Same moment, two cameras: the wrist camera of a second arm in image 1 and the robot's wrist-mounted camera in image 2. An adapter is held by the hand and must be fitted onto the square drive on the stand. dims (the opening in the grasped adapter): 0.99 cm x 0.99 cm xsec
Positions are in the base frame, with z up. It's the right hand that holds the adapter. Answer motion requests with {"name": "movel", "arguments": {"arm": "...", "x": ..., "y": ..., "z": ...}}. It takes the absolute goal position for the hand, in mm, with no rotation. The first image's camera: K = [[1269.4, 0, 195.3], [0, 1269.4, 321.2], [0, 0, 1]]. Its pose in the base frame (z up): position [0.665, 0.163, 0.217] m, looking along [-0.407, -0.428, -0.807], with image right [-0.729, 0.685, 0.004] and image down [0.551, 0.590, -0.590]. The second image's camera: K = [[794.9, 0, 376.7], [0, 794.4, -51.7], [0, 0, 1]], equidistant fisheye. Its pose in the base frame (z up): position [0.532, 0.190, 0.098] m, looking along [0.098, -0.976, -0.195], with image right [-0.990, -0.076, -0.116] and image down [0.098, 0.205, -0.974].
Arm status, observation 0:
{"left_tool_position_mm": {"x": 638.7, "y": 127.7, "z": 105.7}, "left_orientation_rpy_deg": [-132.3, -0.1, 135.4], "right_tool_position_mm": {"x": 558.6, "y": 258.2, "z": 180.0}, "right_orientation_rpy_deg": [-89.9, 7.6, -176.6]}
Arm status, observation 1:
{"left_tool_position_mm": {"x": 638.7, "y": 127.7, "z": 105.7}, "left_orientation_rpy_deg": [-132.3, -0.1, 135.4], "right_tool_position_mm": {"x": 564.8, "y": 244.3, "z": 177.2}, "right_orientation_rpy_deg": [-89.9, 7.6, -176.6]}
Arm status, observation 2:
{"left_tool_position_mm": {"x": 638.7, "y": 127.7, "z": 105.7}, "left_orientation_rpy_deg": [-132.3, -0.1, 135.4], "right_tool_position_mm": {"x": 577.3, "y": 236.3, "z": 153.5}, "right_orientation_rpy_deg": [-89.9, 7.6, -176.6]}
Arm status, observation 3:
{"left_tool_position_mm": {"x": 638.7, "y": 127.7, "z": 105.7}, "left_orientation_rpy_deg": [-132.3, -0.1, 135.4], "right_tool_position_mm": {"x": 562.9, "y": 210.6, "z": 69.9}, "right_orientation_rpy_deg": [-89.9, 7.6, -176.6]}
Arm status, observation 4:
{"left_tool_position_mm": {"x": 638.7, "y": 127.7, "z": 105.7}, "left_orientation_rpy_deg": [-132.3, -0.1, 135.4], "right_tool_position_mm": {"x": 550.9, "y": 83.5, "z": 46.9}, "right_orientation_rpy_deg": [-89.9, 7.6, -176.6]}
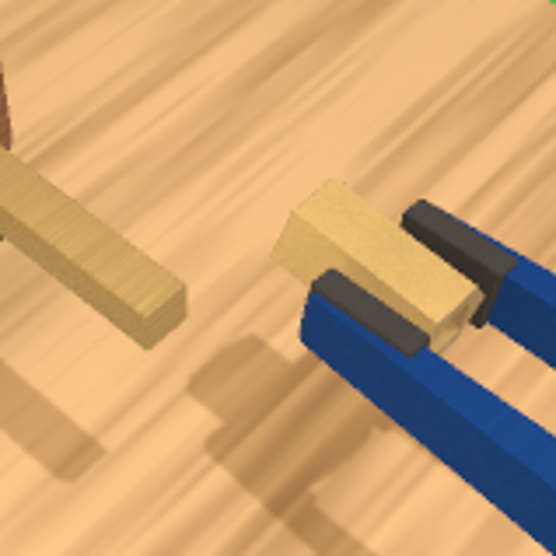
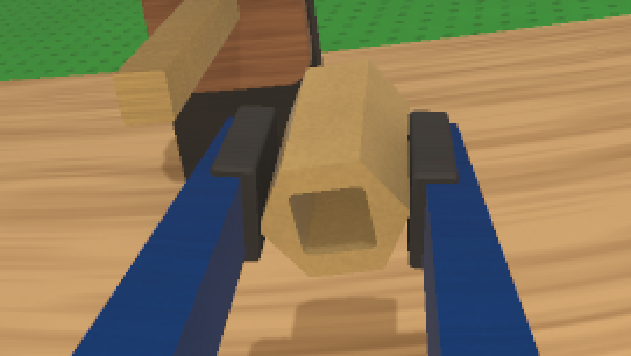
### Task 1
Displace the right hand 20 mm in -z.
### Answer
{"name": "movel", "arguments": {"arm": "right", "x": 550.9, "y": 83.5, "z": 26.9}}
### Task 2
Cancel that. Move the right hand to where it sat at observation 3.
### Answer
{"name": "movel", "arguments": {"arm": "right", "x": 562.9, "y": 210.6, "z": 69.9}}
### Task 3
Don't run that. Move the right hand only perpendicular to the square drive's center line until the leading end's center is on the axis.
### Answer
{"name": "movel", "arguments": {"arm": "right", "x": 585.3, "y": 85.5, "z": 51.7}}
